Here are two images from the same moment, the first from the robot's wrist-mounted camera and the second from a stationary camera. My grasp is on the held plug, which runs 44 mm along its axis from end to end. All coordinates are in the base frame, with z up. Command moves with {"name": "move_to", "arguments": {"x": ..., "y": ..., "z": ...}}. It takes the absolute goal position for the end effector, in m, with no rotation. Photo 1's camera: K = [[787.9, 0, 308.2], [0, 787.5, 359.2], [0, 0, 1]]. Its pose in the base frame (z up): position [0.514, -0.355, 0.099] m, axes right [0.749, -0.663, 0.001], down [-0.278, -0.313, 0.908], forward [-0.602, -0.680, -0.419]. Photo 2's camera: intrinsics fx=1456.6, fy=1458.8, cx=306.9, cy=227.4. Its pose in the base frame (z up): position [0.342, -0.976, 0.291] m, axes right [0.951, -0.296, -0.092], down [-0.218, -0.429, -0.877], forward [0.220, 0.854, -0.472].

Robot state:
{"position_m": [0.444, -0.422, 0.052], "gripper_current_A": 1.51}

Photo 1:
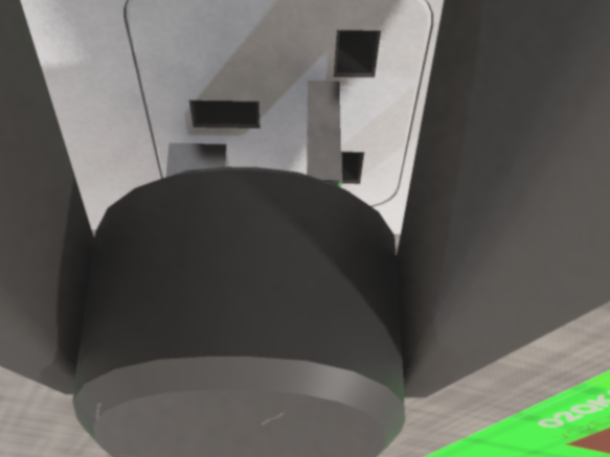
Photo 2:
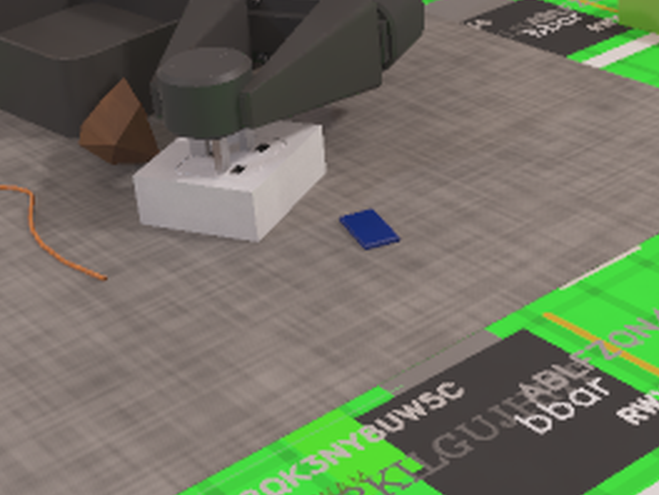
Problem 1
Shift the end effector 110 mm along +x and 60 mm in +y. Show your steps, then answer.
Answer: Now at [0.444, -0.422, 0.052]
Move by [0.110, 0.060, 0.000]
x: 0.444 + 0.110 = 0.554
y: -0.422 + 0.060 = -0.362
z: 0.052 + 0.000 = 0.052
Answer: {"name": "move_to", "arguments": {"x": 0.554, "y": -0.362, "z": 0.052}}
